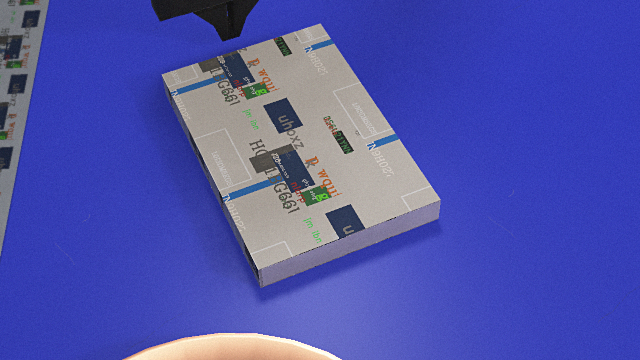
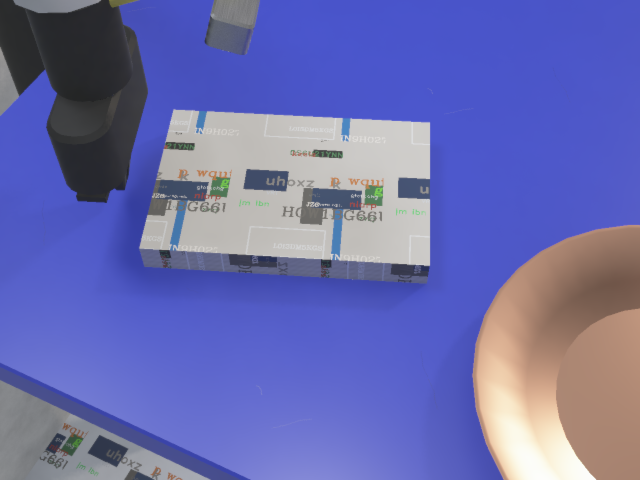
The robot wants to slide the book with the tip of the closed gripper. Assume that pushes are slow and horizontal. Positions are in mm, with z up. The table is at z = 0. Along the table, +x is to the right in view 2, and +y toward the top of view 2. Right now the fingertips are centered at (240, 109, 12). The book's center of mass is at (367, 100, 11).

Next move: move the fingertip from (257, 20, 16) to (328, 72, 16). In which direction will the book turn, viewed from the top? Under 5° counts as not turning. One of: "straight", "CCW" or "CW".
CW
